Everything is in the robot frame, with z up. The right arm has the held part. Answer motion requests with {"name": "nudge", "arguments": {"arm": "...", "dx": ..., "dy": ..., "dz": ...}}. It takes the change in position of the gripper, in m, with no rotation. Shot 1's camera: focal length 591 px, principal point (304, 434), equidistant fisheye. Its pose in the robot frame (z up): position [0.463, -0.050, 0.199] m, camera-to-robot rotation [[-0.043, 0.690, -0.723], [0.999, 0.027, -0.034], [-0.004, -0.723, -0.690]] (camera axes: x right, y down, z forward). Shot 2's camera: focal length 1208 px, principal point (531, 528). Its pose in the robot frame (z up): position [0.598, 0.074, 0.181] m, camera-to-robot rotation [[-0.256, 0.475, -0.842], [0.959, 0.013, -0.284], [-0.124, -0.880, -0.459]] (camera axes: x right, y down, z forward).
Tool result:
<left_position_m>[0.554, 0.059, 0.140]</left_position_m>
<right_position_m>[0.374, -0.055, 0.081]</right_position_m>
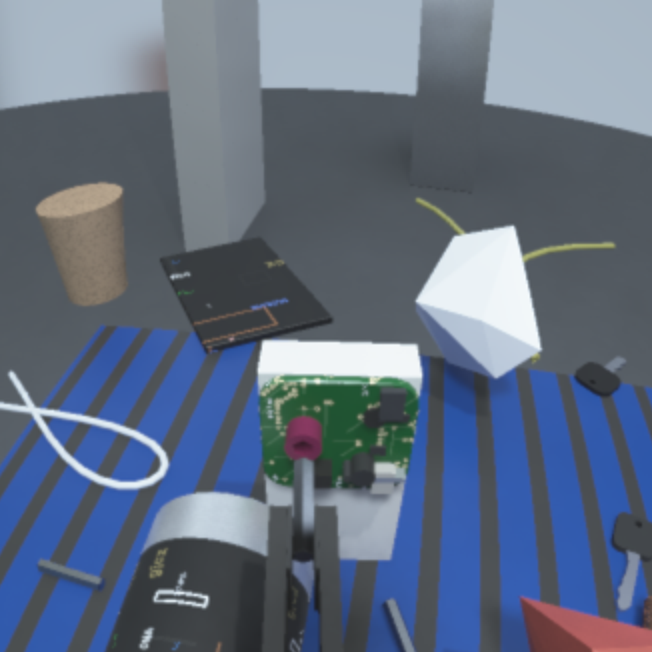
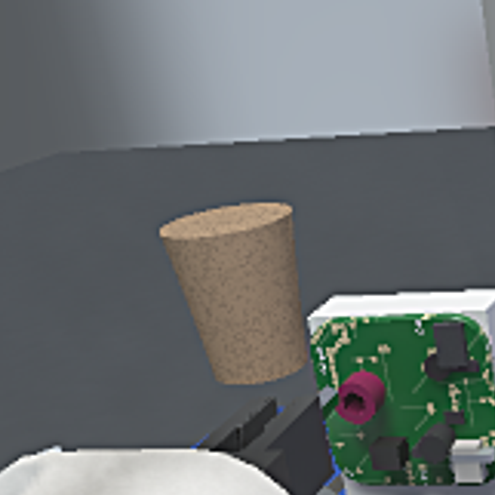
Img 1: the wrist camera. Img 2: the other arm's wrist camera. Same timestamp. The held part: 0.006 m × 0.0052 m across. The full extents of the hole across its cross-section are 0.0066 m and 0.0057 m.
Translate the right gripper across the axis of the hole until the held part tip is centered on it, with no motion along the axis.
{"name": "nudge", "arguments": {"arm": "right", "dx": 0.000, "dy": -0.001, "dz": -0.007}}
